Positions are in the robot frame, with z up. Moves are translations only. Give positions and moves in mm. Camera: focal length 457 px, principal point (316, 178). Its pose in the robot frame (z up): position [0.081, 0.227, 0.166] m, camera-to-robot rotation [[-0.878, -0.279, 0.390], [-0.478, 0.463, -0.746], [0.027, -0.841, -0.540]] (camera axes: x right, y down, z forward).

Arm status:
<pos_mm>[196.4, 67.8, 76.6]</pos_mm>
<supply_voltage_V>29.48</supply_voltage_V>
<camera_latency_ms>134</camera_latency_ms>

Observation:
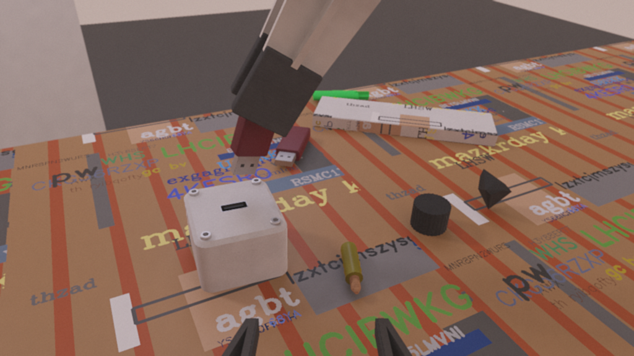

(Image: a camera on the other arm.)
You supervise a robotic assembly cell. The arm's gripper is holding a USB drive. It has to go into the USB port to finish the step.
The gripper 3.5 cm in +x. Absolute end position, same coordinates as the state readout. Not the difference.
[231.4, 67.8, 76.6]
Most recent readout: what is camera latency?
134 ms
